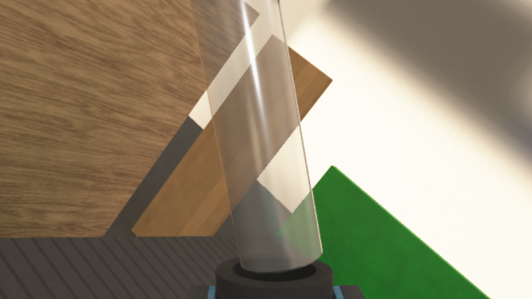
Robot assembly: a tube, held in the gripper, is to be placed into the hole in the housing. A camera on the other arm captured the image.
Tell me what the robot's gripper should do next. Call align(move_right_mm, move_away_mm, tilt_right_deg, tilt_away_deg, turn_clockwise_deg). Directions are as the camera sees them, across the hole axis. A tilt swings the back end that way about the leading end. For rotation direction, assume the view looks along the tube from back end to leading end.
align(-2.6, 2.0, 10, 2, 0)
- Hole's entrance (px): (274, 268)
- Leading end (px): (281, 260)
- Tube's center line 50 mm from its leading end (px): (254, 108)
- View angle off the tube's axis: 73°
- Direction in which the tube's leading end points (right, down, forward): [0.19, 0.97, 0.15]
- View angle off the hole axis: 74°
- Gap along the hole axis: 3.5 mm
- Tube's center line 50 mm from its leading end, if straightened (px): (282, 105)
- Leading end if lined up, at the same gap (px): (274, 258)
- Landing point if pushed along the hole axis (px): (281, 270)
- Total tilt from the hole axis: 10°
